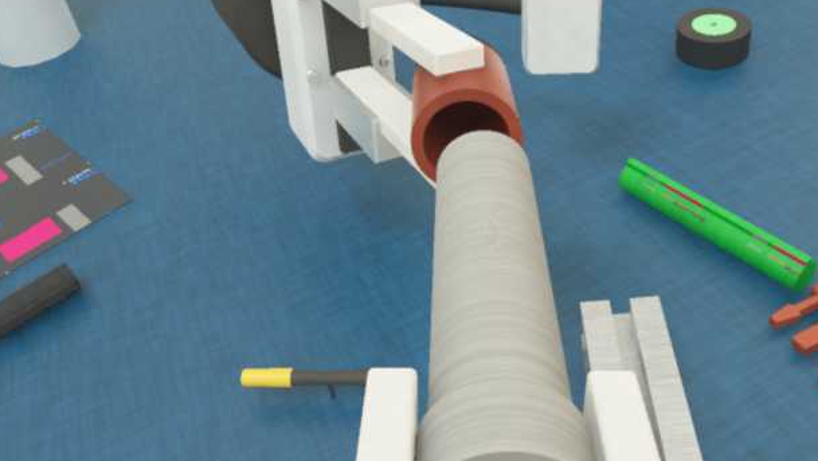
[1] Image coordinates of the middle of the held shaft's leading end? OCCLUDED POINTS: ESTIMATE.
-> (483, 169)
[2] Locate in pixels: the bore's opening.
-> (466, 141)
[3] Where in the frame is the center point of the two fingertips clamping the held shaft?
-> (499, 403)
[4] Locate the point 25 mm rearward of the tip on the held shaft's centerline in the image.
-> (486, 225)
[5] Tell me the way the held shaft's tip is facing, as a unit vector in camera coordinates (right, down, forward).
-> [0.00, -0.45, 0.89]
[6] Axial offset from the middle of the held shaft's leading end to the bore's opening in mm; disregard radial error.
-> 25.5 mm
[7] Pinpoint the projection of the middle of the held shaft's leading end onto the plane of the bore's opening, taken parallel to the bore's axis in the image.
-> (477, 127)
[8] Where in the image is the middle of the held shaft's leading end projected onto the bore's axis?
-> (471, 185)
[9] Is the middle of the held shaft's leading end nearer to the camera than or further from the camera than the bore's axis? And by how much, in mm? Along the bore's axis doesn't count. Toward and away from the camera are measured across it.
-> 3.8 mm nearer
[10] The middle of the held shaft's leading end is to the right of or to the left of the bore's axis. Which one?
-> Right
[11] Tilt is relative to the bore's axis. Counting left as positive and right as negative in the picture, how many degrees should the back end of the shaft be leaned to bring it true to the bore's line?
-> -1.9°
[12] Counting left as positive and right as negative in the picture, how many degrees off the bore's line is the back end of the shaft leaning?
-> 1.9°
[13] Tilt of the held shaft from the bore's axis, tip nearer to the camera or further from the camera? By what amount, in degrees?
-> 1.6° nearer
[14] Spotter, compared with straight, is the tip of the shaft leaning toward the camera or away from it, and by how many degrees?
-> Toward the camera, 1.6°
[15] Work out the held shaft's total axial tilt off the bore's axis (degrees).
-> 2.5
